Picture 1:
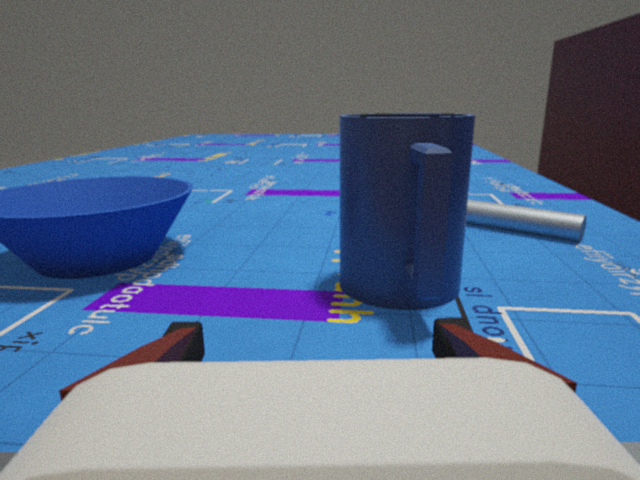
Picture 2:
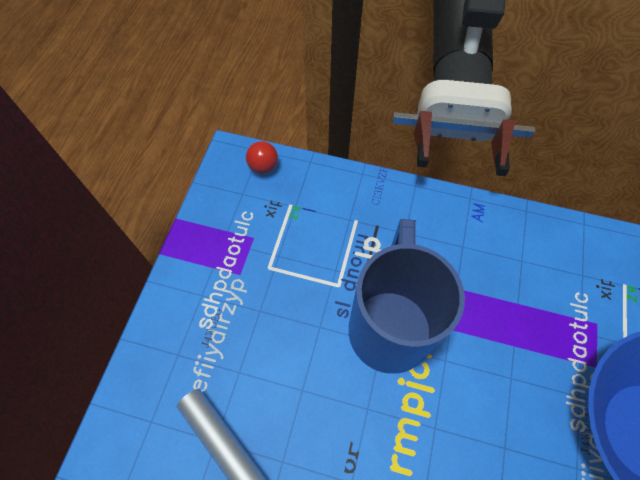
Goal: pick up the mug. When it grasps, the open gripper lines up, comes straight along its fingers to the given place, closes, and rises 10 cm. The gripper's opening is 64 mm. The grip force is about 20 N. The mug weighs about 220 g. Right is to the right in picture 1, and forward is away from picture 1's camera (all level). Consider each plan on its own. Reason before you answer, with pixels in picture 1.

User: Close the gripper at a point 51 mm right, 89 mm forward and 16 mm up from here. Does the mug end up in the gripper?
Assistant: Open fingertips: [361, 209] and [500, 207]
Their height above the table: 62 mm
Way in: clear.
The fingers overlap it by 5 mm from their tips.
Width at the pads: 11 mm
Once gripped, the pads press on it head-on.
Weight: about 220 g
Center of mass: [403, 217]
The pads can hold that.
Answer: Yes.

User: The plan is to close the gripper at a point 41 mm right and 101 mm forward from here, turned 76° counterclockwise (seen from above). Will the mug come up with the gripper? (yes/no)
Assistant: Open fingertips: [398, 254] and [406, 218]
Their height above the table: 46 mm
Way in: a finger hits the mug at [465, 209].
Answer: no
